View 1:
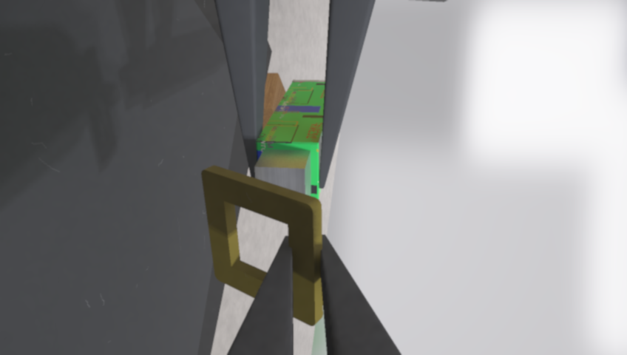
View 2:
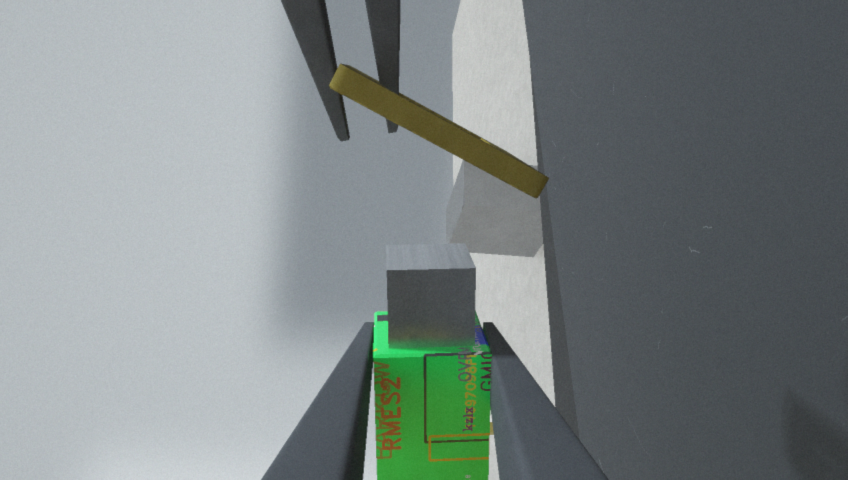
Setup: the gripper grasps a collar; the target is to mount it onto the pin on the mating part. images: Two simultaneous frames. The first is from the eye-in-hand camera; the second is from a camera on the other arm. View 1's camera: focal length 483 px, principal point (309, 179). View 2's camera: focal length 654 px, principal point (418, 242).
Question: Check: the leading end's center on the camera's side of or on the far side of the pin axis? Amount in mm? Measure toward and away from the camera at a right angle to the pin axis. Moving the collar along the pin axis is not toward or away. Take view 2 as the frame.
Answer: Far side, 6 mm
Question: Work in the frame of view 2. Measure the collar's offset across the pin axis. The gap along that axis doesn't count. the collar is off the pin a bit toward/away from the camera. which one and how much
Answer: away, 6 mm
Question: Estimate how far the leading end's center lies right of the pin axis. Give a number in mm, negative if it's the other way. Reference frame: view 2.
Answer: 0
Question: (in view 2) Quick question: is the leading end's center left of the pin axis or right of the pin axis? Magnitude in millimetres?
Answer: 0 mm
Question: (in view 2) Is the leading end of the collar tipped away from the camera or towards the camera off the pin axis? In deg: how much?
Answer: Towards, 4°
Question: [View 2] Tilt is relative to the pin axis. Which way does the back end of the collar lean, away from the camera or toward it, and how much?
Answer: Away from the camera, 4 degrees.
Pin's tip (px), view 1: (280, 190)
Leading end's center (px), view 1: (266, 240)
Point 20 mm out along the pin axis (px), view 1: (270, 216)
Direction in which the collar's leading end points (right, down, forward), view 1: [0.58, -0.37, 0.72]
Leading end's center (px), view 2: (428, 134)
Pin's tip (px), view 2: (428, 255)
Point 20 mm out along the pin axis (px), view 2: (428, 168)
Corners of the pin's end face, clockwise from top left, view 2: (386, 245), (465, 243), (476, 268), (386, 270)
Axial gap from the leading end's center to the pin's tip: 27 mm
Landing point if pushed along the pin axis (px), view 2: (428, 248)
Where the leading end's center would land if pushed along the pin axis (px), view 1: (280, 203)
